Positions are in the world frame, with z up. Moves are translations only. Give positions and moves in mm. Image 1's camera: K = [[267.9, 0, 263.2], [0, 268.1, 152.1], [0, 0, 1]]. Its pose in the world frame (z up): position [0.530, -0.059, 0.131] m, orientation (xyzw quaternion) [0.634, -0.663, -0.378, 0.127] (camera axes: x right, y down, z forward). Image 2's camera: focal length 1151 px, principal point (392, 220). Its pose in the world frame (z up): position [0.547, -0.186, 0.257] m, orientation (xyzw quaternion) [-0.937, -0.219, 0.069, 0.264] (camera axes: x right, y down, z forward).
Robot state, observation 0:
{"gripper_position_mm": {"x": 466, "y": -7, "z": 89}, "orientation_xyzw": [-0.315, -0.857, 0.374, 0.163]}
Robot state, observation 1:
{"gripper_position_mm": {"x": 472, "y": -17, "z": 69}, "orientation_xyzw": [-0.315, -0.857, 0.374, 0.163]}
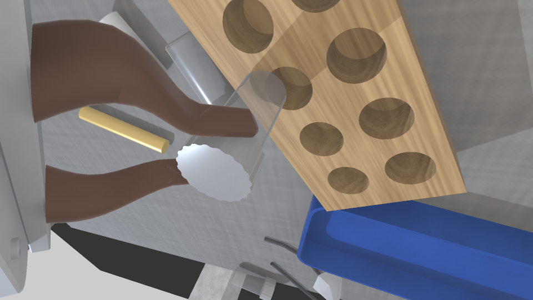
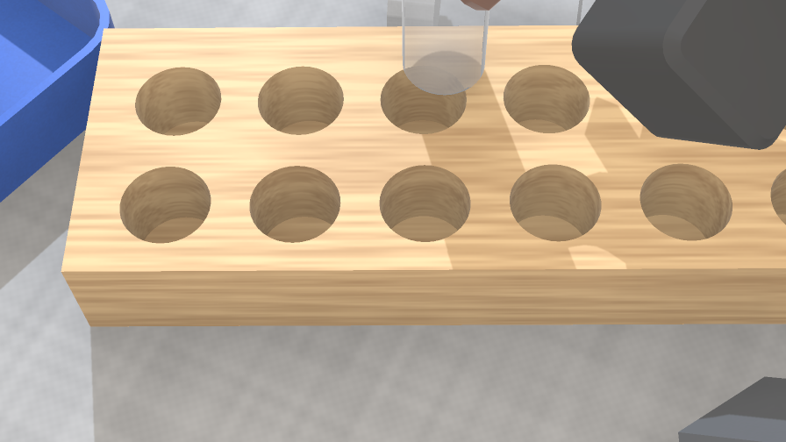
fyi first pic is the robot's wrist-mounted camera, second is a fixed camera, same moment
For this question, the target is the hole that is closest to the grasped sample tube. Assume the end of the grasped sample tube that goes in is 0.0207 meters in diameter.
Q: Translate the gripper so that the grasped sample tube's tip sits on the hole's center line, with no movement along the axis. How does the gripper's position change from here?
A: {"x": -1, "y": -10, "z": 0}

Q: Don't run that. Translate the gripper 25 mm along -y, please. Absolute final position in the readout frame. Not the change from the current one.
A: {"x": 472, "y": -42, "z": 69}

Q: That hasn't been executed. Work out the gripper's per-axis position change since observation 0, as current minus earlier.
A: {"x": 6, "y": -10, "z": -20}
